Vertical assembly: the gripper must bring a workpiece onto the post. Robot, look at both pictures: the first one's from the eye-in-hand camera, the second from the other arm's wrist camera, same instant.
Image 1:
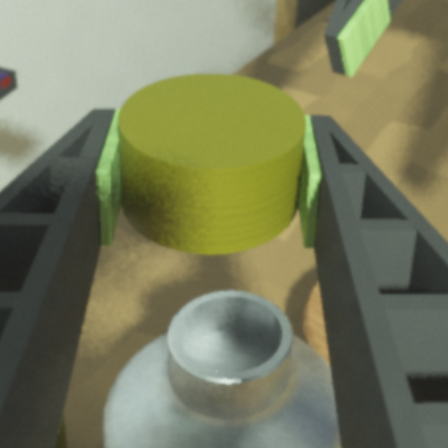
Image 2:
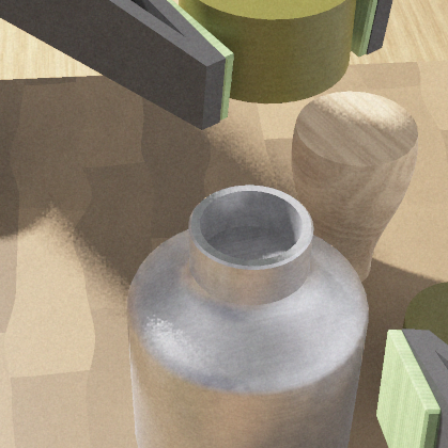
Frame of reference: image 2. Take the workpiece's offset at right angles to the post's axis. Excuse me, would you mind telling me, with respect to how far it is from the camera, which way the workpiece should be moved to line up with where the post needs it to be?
Nearer the camera

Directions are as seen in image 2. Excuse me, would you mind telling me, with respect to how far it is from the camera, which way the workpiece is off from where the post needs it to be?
Too far from the camera

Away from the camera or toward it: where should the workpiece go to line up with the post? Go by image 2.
Toward it

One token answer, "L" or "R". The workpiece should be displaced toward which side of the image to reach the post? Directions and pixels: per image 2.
L

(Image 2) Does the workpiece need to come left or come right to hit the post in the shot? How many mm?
Left, 1.3 mm

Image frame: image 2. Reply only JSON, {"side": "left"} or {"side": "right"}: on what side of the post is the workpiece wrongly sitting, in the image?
{"side": "right"}
